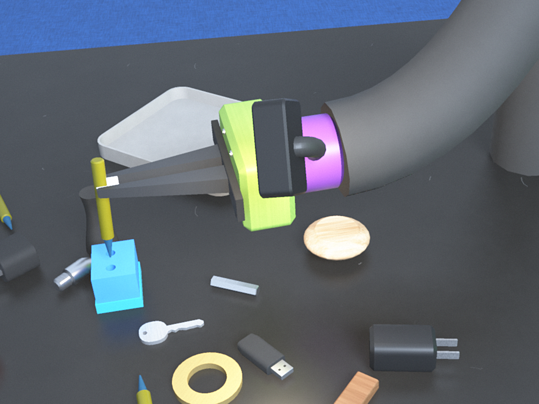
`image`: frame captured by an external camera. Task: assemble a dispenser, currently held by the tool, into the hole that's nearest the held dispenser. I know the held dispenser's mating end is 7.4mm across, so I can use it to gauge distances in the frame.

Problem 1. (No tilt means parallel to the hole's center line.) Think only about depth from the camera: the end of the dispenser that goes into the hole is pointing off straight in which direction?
Toward the camera
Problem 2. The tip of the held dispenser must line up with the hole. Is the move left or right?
left
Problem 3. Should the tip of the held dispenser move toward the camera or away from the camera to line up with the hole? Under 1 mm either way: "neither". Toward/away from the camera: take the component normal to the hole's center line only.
toward
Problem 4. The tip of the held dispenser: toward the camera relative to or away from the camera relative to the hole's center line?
away
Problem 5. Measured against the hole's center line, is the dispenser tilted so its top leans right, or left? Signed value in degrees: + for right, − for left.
4
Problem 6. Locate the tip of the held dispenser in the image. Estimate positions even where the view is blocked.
(110, 257)
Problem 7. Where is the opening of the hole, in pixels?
(110, 267)
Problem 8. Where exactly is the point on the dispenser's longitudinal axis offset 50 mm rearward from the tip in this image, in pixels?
(102, 202)
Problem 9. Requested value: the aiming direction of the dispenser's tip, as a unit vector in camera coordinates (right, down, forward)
[0.02, 0.88, 0.48]
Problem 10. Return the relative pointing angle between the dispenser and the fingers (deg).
87°
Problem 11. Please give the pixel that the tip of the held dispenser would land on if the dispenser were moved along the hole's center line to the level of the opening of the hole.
(112, 265)
